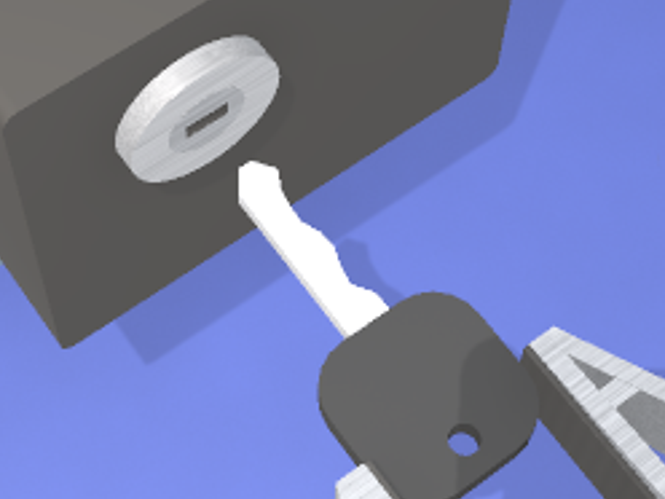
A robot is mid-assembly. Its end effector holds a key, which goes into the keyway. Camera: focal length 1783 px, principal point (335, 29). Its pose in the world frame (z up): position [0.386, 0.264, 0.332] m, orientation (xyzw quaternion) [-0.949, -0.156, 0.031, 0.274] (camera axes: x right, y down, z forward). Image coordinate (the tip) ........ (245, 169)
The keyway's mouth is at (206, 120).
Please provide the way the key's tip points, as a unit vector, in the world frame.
[-0.82, 0.58, 0.00]
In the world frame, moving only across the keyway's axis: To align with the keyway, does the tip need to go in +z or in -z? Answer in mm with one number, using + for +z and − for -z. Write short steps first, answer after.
Move right ≈ 0.0 mm, along [0.56, 0.79, 0.27]
Move away from the camera ≈ 0.0 mm, along [0.16, 0.22, -0.96]
z: 0.0 × 0.27 + 0.0 × -0.96 = 0.0 mm
Answer: 0.0
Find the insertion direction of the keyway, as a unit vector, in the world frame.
[-0.82, 0.58, 0.00]
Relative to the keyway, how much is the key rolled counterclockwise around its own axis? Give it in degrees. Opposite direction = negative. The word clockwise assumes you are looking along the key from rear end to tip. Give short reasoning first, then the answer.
Across its tip, its midline runs from (239, 172) to (251, 165)
Matched to the keyway, that would run from (239, 172) to (251, 165)
So it's rolled about 0°
Answer: 0
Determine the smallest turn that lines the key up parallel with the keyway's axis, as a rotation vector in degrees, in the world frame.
[0, 0, 0]
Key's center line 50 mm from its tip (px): (484, 470)
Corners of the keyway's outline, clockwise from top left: (185, 127), (227, 101), (227, 113), (186, 138)
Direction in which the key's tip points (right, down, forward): [-0.59, -0.69, 0.41]
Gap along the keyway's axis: 9.0 mm
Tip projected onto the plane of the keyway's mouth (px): (206, 120)
